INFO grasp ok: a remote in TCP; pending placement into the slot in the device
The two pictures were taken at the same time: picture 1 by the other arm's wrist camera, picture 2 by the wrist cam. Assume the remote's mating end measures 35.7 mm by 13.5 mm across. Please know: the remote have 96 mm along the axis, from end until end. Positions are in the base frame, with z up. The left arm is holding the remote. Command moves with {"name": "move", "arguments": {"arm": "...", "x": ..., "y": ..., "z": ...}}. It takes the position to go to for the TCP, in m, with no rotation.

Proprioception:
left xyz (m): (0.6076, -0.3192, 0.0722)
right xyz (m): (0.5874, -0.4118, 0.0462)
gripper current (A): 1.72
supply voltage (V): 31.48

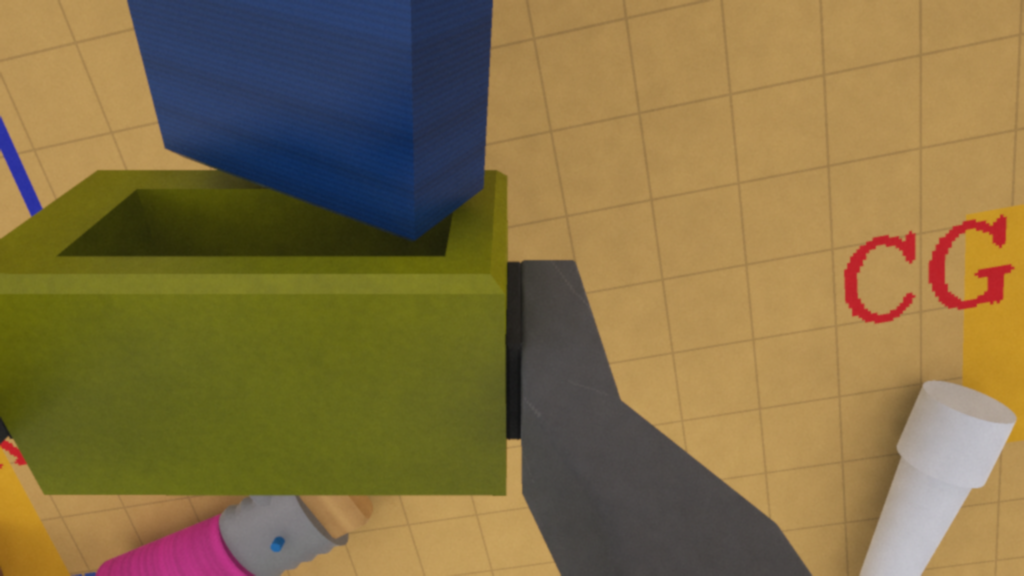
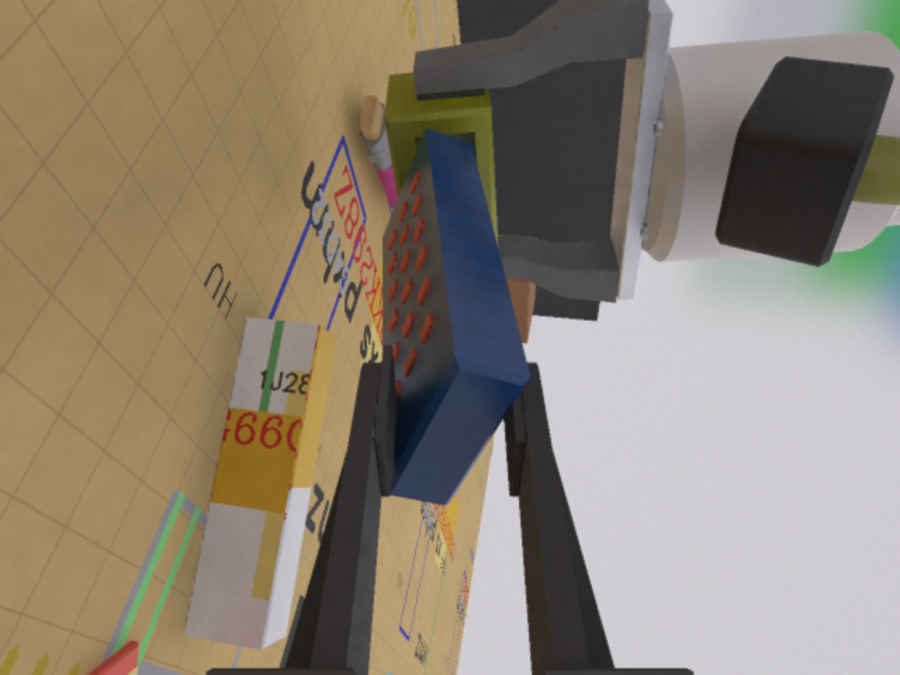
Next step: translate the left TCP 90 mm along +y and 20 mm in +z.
{"name": "move", "arguments": {"arm": "left", "x": 0.6076, "y": -0.2292, "z": 0.0922}}
